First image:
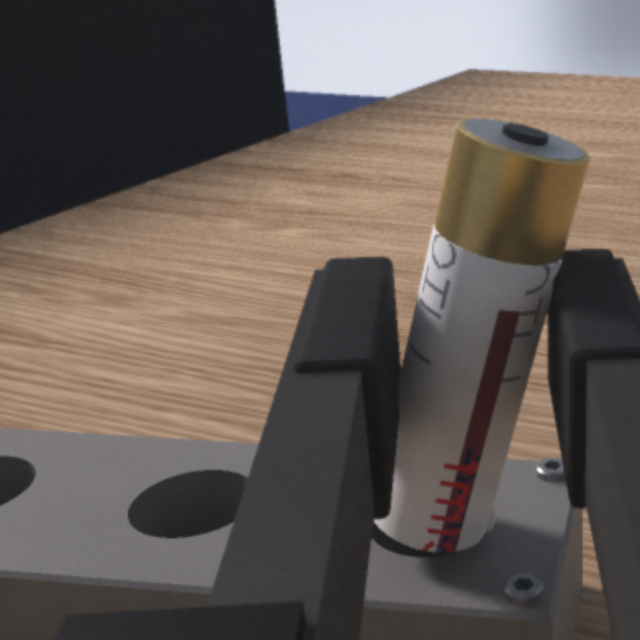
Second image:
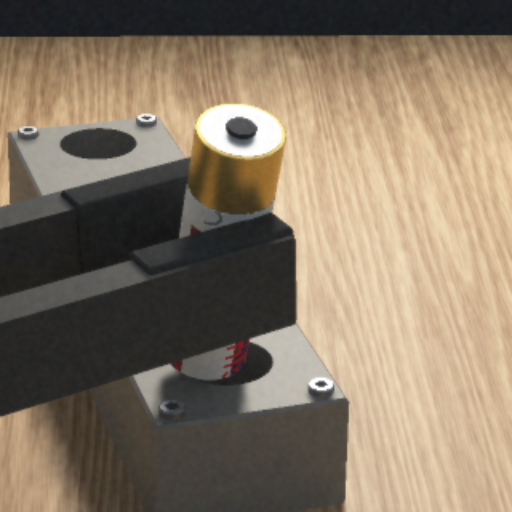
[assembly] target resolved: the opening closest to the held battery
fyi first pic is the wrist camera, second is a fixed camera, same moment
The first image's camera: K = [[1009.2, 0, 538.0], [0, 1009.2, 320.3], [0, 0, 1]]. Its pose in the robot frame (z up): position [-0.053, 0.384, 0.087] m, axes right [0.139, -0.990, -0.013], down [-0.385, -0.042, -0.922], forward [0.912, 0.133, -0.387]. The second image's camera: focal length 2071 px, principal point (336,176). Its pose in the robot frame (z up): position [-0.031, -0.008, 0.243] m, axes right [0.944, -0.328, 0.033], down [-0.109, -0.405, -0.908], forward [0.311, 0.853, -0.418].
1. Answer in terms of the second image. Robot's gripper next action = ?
Swing the held battery's back end 7° left and 14° away from the camera, pivoting on its bottom. Shift the held battery 5.4 mm right and 2.7 mm away from the camera. Then push it straight in.
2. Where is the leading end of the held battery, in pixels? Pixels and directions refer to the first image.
(428,517)
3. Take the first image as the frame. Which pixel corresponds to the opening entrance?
(431,518)
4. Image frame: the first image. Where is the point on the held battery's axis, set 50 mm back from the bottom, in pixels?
(493,259)
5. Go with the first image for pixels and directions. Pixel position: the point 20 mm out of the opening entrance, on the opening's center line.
(425,423)
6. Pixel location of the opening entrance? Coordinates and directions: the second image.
(226,361)
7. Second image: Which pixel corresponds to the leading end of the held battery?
(204,351)
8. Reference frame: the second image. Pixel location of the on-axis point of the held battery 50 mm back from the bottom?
(230,197)
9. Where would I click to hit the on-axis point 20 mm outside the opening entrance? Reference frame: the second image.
(227,291)
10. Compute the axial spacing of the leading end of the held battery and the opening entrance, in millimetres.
4.4 mm
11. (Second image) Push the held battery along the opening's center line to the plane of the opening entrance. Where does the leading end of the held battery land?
(204,366)
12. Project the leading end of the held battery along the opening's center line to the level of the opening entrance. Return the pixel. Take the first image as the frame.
(429,537)
